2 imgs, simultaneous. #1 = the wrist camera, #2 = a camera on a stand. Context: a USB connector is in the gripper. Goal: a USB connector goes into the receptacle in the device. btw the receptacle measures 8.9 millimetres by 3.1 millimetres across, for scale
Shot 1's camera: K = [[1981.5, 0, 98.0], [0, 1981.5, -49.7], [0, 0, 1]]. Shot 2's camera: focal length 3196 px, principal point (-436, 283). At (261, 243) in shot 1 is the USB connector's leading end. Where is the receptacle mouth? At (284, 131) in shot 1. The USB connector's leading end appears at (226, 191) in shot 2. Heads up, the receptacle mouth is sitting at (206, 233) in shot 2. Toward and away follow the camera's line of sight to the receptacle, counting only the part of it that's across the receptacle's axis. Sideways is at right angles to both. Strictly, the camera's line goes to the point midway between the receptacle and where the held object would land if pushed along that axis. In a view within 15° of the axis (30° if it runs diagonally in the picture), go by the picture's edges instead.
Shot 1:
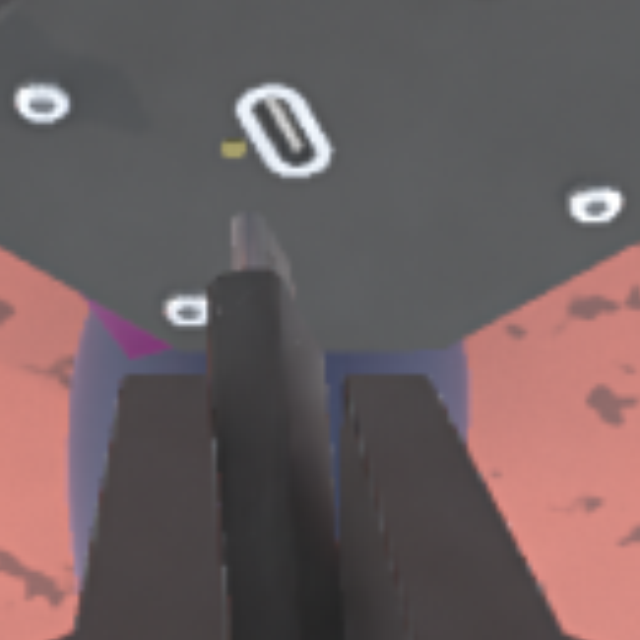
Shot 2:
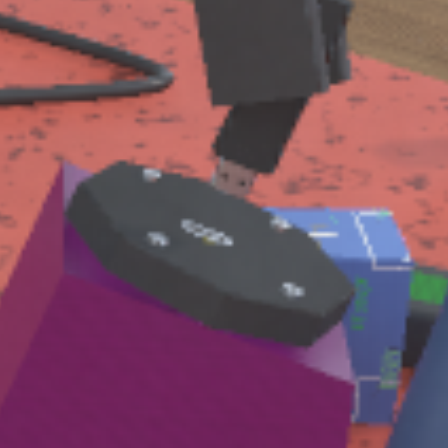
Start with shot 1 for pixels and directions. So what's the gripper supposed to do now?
Turn the USB connector 2 deg counterclockwise, as seen from its back end. Move the USB connector 0.002 m right. Then push it straight in.
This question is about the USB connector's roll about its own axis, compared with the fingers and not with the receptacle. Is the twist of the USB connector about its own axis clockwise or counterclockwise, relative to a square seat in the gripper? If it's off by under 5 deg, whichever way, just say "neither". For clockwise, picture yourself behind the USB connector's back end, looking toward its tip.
counterclockwise
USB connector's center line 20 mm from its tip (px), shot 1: (274, 476)
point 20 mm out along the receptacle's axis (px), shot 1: (298, 341)
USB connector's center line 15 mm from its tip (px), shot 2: (257, 127)
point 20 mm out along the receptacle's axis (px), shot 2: (247, 148)
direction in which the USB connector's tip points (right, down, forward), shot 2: [-0.33, 0.85, 0.41]
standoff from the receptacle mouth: 0.011 m
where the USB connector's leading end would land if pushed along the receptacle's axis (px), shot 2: (205, 236)
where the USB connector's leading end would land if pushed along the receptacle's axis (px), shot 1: (255, 135)
